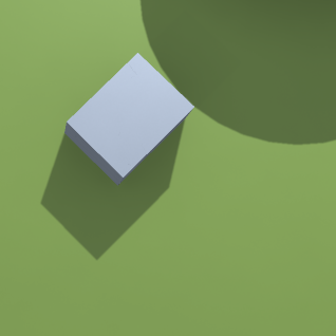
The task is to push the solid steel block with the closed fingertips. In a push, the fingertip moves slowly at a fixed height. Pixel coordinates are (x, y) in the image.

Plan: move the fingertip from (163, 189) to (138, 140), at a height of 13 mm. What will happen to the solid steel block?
It slides along with almost no turn.
